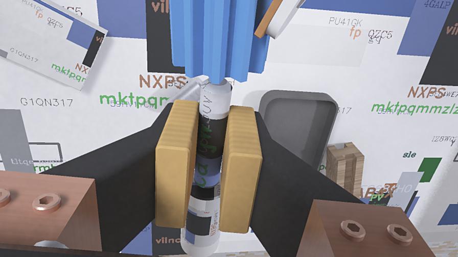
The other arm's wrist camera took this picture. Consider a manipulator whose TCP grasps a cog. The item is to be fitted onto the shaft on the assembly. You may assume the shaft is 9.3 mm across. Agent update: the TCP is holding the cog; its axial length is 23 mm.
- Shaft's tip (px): (217, 80)
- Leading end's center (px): (219, 58)
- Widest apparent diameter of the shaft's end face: 19 px
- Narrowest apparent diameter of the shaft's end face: 9 px
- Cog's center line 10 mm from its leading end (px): (221, 19)
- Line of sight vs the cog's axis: 62°
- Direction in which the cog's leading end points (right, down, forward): [-0.07, 0.75, 0.66]
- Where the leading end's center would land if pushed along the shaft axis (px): (215, 94)

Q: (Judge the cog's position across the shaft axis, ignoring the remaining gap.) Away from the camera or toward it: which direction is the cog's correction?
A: Away from the camera.

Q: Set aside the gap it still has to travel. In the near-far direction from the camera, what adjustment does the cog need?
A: Move it farther from the camera.

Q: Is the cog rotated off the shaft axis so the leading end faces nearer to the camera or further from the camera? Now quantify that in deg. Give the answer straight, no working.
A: Further, 4°

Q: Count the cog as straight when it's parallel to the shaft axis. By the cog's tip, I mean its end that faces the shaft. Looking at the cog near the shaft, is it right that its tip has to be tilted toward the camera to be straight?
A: Yes
